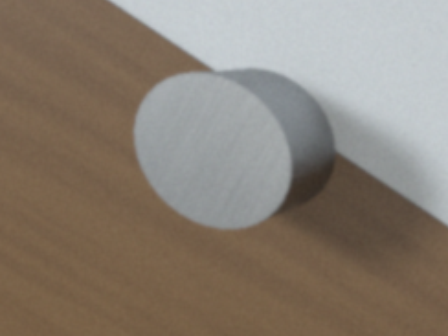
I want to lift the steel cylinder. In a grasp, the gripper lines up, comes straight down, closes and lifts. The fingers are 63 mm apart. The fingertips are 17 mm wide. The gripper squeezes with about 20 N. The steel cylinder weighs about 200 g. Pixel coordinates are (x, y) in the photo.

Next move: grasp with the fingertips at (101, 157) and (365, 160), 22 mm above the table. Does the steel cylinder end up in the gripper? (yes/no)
yes
